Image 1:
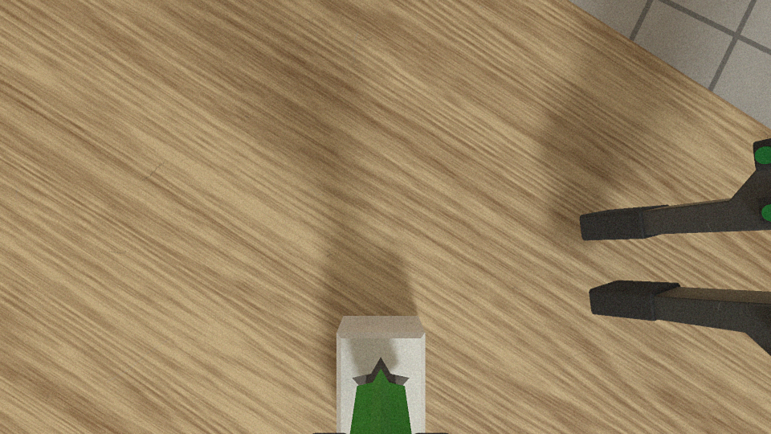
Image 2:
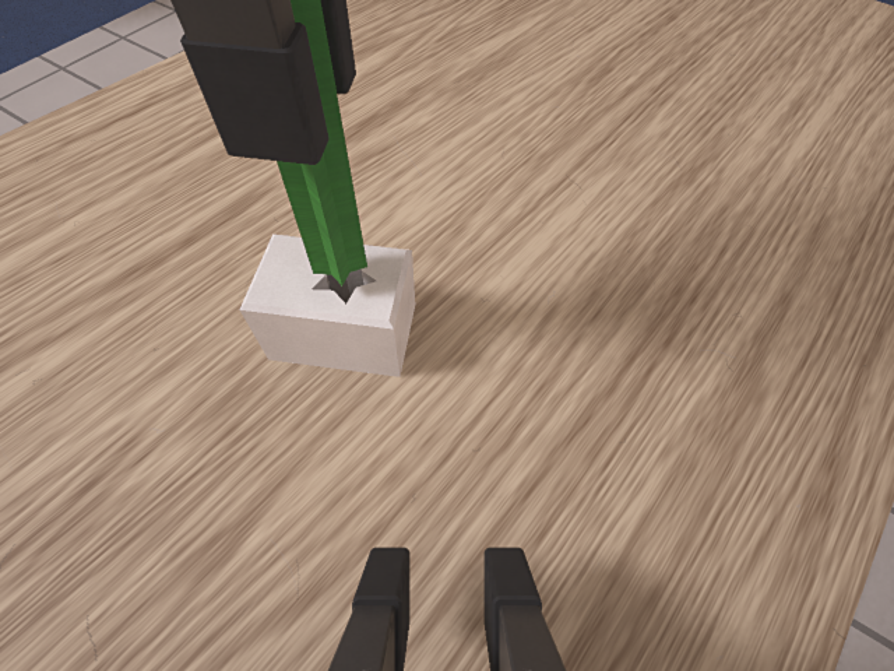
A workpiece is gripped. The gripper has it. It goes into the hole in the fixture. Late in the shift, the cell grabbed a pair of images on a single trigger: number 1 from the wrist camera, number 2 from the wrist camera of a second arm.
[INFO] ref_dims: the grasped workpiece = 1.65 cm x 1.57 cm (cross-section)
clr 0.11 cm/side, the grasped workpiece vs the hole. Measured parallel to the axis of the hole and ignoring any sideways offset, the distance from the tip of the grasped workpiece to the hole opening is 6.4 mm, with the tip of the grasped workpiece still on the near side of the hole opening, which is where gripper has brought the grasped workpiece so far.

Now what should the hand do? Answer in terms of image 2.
It's lined up and straight, so push it straight in.
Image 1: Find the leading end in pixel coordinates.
(380, 393)
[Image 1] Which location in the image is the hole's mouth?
(380, 387)
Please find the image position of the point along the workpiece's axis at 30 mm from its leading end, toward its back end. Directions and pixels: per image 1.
(380, 430)
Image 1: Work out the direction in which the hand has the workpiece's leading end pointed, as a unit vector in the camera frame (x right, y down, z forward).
[0.00, 0.00, 1.00]
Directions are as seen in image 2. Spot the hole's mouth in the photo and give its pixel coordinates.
(343, 277)
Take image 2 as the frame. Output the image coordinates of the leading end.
(340, 263)
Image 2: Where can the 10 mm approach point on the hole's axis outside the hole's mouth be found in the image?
(338, 255)
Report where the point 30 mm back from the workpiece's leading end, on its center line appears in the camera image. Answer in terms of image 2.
(320, 186)
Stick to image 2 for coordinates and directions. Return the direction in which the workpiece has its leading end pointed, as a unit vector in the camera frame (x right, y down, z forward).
[-0.02, 0.53, 0.85]
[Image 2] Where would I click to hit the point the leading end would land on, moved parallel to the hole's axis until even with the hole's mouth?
(343, 277)
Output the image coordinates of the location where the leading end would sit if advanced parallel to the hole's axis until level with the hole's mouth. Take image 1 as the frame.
(380, 387)
